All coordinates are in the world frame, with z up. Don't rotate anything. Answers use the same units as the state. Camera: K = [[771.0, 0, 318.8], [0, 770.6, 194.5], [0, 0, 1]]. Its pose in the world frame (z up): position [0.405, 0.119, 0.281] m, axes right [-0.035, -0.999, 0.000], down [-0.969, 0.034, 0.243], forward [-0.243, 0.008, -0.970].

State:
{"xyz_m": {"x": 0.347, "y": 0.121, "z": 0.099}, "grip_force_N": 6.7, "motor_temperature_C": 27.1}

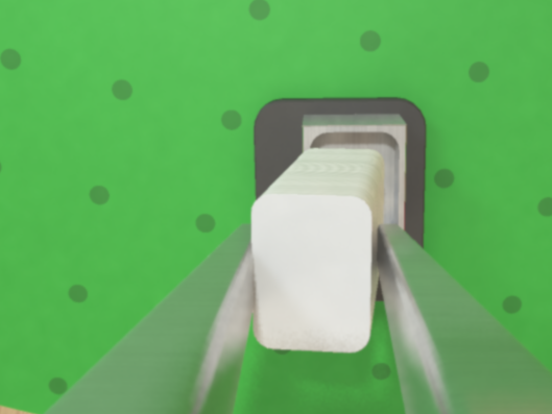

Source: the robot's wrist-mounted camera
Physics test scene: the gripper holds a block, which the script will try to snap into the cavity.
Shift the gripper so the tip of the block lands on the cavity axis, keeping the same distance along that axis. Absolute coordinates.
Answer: {"x": 0.346, "y": 0.116, "z": 0.099}
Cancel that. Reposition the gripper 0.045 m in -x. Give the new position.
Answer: {"x": 0.302, "y": 0.121, "z": 0.099}
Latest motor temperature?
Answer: 27.1 C
